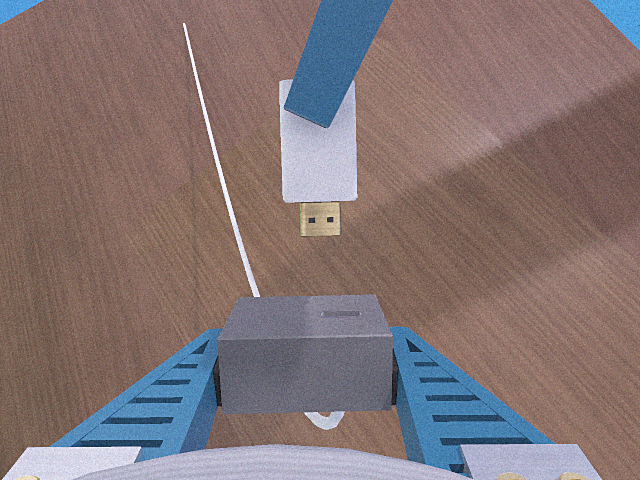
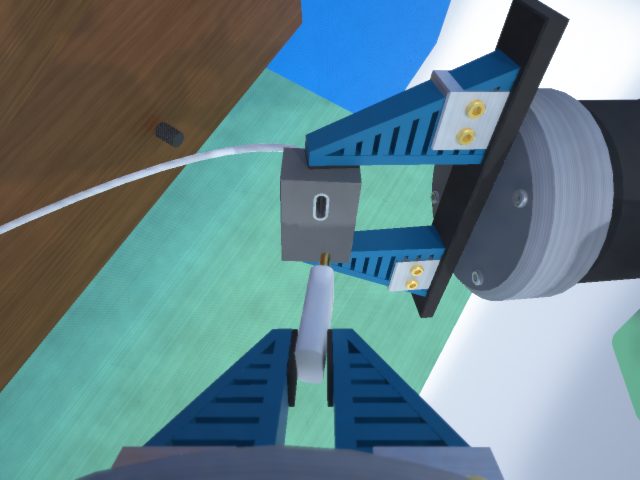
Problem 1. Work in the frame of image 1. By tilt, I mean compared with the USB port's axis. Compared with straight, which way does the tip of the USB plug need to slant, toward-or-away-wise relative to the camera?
Away from the camera
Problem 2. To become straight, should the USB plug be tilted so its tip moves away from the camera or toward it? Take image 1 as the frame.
It should be tilted so its tip moves away from the camera.
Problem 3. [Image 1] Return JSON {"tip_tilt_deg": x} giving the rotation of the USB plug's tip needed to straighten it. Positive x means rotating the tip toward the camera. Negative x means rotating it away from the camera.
{"tip_tilt_deg": -7}
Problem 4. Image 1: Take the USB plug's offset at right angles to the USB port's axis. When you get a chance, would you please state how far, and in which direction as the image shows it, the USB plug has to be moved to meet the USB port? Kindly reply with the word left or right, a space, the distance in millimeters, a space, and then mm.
right 4.0 mm
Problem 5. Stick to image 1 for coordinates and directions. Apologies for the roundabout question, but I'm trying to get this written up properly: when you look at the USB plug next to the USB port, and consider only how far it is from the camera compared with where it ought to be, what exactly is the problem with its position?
It's too close to the camera
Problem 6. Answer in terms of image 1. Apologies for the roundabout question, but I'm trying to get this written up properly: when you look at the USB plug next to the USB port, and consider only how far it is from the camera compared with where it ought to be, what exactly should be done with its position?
Move it farther from the camera
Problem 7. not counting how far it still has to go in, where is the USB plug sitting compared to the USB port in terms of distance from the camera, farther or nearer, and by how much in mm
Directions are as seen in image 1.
nearer, 1.8 mm
